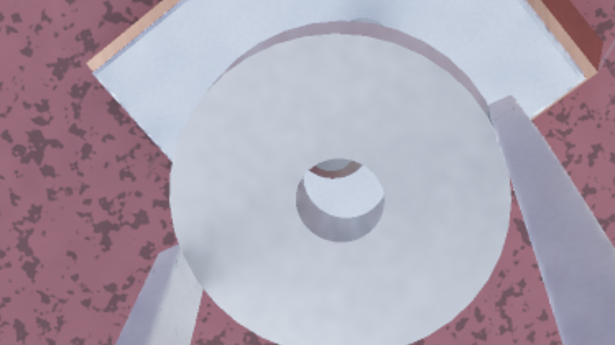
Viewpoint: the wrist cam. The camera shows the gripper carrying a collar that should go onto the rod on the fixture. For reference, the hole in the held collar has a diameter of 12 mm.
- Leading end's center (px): (345, 178)
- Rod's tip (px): (330, 148)
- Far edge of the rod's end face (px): (324, 170)
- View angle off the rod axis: 22 degrees
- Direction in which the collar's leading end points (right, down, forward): [0.01, -0.22, 0.98]
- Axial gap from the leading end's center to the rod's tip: 1.2 mm
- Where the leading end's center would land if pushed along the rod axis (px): (346, 175)
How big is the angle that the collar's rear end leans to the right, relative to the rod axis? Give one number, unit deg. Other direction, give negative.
0
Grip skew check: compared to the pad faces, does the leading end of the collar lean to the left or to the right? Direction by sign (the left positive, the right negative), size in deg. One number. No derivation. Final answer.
-2
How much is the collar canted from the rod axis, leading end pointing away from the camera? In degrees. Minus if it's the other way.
+3
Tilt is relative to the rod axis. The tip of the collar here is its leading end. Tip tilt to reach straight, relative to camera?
3° toward the camera.
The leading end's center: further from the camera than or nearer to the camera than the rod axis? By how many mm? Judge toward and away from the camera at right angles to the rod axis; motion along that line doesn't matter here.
3.3 mm further
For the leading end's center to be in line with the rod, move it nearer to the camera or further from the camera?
Nearer
